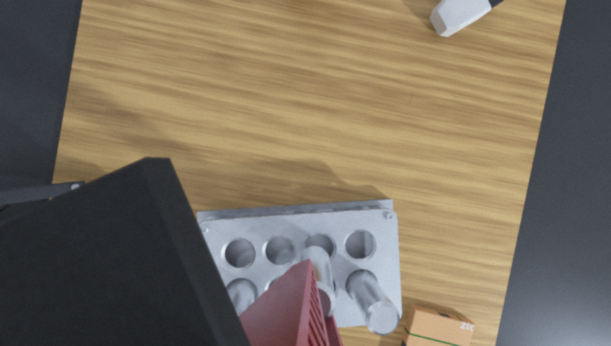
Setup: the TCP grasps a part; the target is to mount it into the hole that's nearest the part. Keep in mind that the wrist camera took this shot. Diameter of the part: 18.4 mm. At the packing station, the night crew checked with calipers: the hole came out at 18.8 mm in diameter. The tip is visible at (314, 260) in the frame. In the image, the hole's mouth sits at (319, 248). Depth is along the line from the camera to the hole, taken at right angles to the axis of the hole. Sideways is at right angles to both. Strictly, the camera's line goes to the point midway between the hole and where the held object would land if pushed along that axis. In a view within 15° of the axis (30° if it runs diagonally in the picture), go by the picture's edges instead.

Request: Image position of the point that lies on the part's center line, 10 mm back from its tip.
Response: (314, 265)
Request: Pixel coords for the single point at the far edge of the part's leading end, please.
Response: (318, 271)
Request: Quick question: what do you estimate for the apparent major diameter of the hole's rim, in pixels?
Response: 29
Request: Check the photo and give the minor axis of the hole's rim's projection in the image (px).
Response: 28
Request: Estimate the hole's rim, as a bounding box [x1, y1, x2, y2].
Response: [305, 234, 334, 262]
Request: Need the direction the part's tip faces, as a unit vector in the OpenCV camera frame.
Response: [0.05, -0.03, 1.00]
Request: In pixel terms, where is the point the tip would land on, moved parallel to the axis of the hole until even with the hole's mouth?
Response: (311, 252)
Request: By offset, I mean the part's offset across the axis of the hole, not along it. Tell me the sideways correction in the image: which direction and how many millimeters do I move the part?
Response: Right, 5.7 mm
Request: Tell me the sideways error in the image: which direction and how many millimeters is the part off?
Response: Left, 5.7 mm
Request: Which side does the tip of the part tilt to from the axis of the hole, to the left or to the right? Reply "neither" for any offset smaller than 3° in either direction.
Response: right
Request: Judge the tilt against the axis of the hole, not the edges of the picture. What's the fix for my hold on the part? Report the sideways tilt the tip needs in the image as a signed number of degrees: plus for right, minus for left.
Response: -5°
